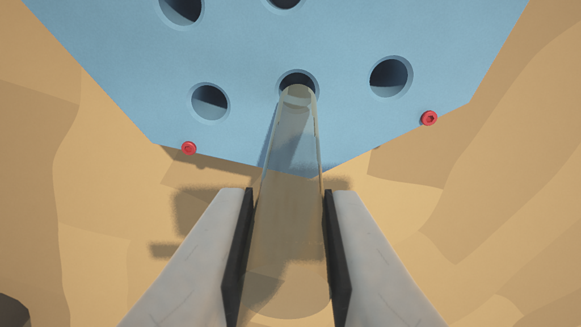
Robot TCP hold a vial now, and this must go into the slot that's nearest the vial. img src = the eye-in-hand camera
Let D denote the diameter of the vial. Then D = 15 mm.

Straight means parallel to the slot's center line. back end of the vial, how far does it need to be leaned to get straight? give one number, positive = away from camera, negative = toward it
-4°
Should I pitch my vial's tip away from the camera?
Yes.
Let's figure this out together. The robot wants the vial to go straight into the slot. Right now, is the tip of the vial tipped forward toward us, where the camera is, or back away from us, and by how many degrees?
Forward toward us, 4 degrees.
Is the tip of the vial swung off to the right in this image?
Yes.
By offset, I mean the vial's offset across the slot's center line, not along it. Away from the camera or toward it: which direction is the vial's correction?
Toward the camera.
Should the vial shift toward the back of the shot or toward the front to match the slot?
Toward the front
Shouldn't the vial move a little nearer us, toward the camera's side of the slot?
Yes
